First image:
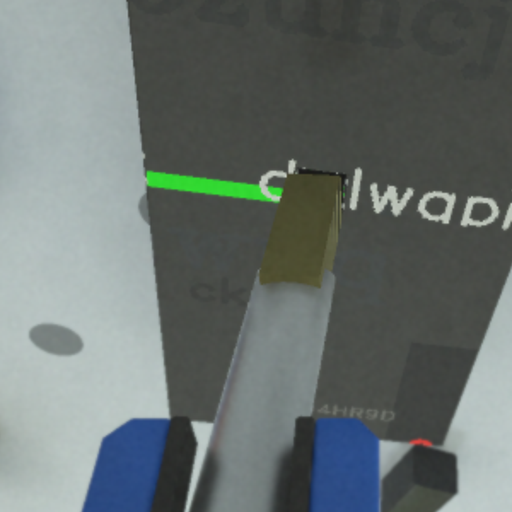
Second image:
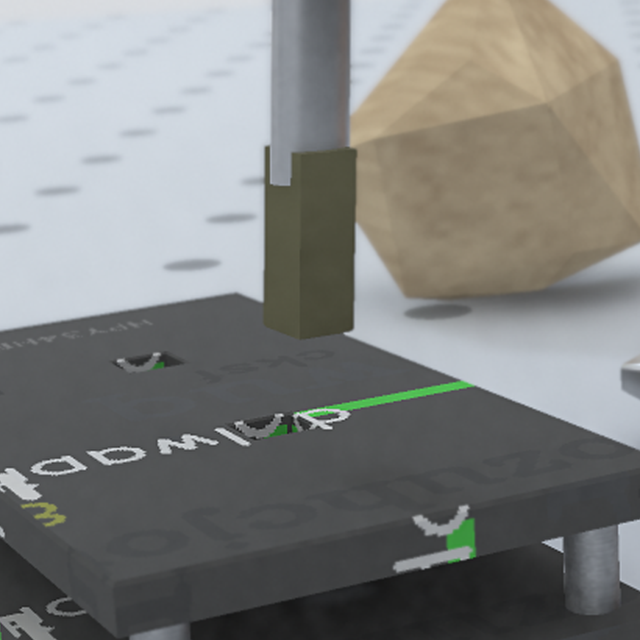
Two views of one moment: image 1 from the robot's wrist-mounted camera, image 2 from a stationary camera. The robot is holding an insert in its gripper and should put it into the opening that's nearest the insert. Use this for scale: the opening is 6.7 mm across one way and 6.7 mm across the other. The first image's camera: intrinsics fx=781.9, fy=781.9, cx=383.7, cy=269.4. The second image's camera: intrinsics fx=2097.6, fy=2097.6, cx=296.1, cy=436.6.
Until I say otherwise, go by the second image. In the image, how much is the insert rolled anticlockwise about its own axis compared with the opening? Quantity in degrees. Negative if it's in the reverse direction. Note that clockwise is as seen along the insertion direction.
8

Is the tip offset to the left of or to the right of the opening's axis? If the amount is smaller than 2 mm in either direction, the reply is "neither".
right

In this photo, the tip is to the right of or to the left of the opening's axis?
right

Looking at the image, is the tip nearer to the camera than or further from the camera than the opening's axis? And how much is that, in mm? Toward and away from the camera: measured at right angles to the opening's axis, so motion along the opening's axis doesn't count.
8.4 mm nearer

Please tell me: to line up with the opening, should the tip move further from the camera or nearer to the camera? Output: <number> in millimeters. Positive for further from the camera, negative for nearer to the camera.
8.4

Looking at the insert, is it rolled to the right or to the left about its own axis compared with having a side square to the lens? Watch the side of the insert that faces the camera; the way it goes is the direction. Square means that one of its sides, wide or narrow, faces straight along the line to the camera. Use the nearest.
right

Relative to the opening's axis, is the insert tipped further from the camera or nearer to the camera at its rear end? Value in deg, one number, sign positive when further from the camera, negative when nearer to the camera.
-1

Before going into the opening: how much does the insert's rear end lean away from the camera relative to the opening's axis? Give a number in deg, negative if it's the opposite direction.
-1

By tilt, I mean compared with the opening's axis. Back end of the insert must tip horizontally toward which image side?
Left

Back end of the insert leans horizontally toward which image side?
Right
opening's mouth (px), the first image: [319, 191]
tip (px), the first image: [315, 194]
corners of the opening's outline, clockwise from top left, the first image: [296, 168], [346, 175], [341, 212], [293, 206]
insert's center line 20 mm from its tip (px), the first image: [286, 319]
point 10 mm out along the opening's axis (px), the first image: [312, 243]
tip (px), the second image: [308, 329]
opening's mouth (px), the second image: [273, 425]
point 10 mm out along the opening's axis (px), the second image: [265, 325]
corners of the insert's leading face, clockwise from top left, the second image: [263, 326], [317, 318], [354, 331], [299, 340]
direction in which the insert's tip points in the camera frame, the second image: [-0.01, 0.96, 0.30]
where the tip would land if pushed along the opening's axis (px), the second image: [316, 446]
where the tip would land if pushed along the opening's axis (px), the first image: [323, 135]

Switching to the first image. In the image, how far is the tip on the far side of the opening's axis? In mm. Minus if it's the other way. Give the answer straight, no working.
-9.3

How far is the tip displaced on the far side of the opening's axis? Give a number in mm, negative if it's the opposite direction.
-9.3

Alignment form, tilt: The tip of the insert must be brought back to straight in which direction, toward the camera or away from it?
The tip must be brought back 3° toward the camera.
